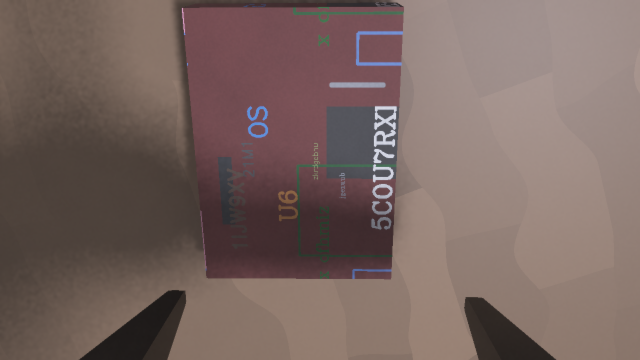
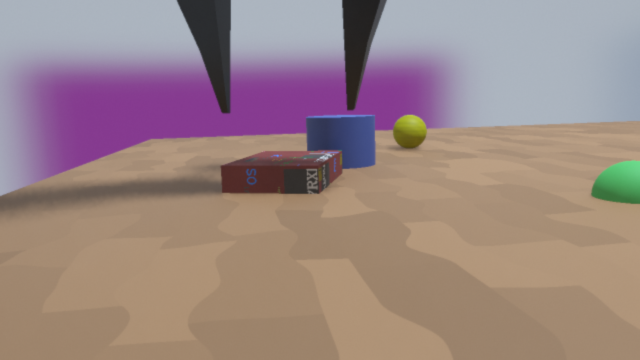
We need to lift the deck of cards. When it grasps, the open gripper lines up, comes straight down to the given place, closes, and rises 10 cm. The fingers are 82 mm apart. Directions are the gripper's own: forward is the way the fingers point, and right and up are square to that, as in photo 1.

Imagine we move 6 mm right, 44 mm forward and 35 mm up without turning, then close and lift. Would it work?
No.

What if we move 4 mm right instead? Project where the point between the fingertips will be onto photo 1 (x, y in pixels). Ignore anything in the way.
(338, 299)

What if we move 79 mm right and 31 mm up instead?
(617, 209)
